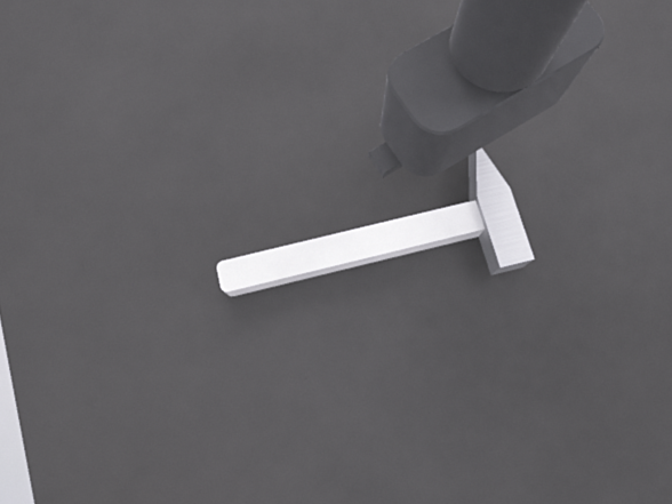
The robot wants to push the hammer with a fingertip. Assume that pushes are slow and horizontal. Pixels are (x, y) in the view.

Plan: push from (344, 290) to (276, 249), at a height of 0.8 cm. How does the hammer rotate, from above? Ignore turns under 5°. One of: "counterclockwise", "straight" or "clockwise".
clockwise

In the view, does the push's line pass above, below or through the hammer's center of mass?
Below it

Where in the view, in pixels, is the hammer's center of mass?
(478, 221)

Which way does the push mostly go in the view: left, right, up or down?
left
